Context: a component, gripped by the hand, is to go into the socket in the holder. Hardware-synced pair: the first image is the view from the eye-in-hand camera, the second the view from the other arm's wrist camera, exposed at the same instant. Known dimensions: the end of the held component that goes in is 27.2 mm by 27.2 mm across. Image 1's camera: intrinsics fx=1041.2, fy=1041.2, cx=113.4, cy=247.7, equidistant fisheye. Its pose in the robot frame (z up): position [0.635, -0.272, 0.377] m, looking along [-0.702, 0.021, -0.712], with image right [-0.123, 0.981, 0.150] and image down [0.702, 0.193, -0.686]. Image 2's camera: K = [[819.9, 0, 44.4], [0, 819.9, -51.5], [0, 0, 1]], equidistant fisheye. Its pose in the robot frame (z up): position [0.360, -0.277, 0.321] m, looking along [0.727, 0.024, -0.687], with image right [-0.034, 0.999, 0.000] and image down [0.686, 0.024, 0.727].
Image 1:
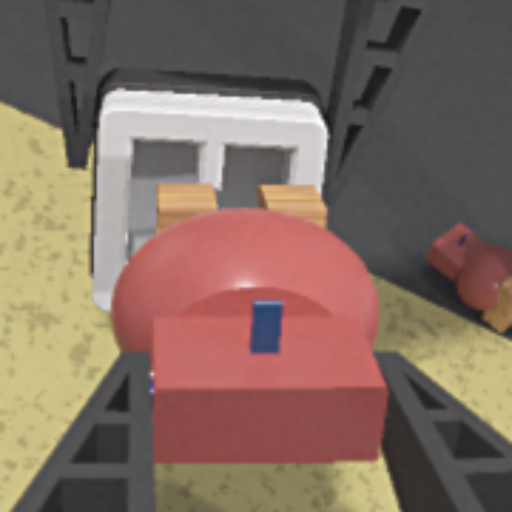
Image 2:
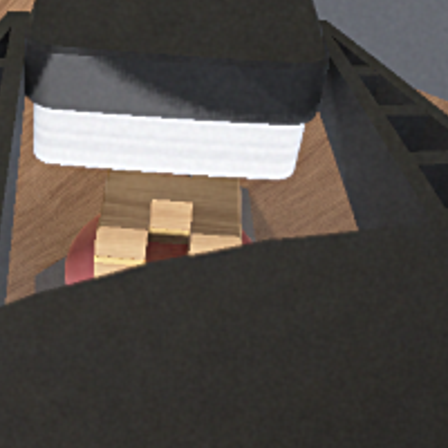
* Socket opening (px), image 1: [206, 220]
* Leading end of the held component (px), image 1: [232, 254]
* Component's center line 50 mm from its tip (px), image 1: [263, 396]
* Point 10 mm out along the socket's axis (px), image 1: [208, 241]
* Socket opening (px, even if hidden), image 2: [165, 95]
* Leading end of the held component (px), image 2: [173, 188]
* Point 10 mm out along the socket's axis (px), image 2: [160, 136]
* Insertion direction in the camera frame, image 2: [0.01, -0.89, -0.45]
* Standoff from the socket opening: 21 mm
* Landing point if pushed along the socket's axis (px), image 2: [184, 105]
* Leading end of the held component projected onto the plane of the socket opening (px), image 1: [226, 208]
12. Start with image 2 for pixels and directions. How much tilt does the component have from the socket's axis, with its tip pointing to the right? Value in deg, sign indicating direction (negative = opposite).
-2
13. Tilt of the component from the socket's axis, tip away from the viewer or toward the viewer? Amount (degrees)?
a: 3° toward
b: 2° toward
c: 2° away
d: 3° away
d
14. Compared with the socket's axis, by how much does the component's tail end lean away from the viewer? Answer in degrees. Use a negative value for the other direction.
-3
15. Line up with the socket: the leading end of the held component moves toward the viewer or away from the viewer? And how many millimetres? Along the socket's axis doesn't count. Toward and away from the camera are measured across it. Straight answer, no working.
Away, 3 mm
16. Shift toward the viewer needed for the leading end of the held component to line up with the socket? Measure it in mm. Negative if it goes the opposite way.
-3
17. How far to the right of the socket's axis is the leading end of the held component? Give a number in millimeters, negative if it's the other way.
4
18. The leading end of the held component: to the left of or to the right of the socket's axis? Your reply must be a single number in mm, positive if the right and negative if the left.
4
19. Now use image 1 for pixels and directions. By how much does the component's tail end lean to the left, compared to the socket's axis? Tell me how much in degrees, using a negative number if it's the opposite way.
-2
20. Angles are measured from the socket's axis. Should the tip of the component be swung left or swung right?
It should be swung right.
